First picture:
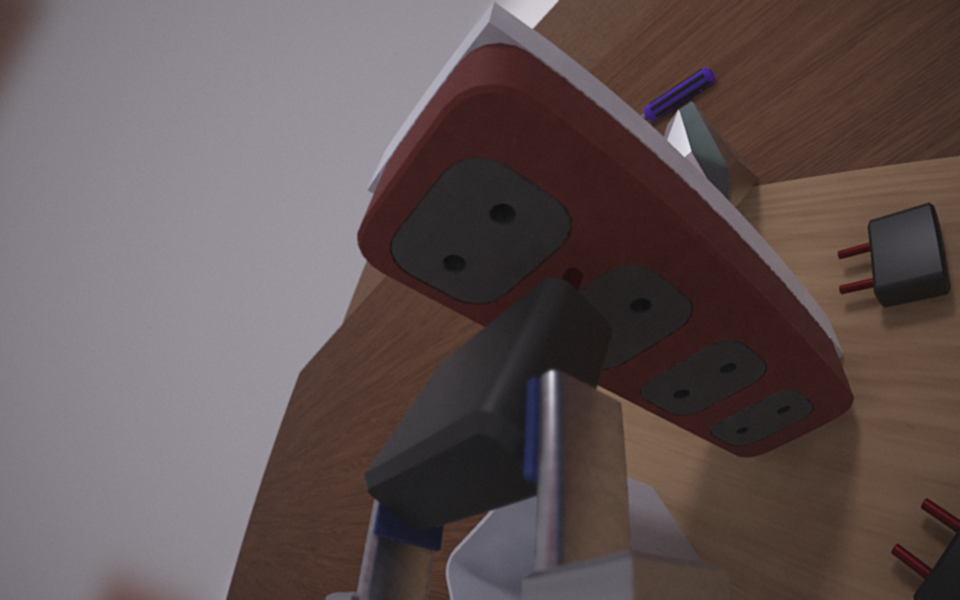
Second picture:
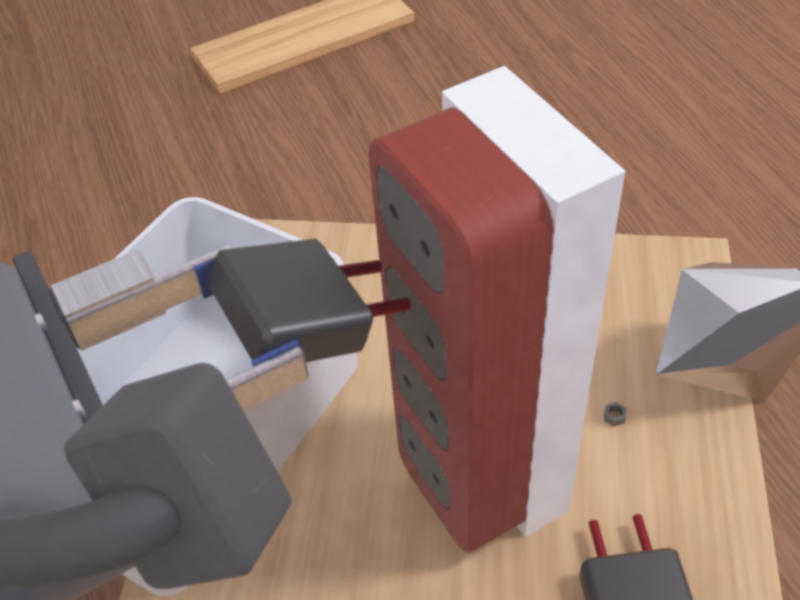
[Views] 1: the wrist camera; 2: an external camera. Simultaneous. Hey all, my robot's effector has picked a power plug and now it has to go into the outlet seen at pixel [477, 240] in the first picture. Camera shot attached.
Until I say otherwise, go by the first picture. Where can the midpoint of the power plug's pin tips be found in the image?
[545, 297]
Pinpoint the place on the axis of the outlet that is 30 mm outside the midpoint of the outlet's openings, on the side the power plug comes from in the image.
[463, 345]
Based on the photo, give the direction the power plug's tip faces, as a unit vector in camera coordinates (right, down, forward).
[0.39, -0.54, 0.75]
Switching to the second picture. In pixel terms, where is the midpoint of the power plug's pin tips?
[393, 284]
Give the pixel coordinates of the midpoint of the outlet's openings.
[409, 230]
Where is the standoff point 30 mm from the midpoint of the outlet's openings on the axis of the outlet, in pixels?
[322, 269]
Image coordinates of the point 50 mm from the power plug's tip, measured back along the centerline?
[249, 307]
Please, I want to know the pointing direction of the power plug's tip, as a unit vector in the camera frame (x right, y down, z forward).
[0.84, -0.14, 0.53]
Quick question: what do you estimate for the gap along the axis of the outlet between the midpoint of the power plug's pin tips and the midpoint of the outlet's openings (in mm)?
7.9 mm
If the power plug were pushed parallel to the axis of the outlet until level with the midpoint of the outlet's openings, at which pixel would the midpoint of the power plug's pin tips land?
[415, 274]
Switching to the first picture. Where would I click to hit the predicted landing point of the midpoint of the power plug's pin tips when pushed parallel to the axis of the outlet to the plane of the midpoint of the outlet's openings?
[545, 273]
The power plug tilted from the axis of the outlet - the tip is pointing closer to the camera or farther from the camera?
Farther
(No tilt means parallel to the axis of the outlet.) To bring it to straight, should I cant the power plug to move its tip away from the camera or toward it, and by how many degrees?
Tip toward the camera, 11.6°
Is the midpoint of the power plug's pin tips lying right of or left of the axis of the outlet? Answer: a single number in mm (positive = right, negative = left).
16.1
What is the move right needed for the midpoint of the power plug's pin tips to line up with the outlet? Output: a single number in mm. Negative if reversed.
-16.1
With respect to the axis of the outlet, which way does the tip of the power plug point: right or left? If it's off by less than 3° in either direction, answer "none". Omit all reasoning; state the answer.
Right
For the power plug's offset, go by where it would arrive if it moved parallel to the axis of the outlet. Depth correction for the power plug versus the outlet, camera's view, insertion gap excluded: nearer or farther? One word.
nearer
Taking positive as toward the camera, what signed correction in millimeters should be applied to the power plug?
+9.3 mm
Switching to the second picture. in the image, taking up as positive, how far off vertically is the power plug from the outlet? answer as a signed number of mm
-13.4 mm
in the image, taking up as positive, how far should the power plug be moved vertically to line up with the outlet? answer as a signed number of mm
+13.4 mm
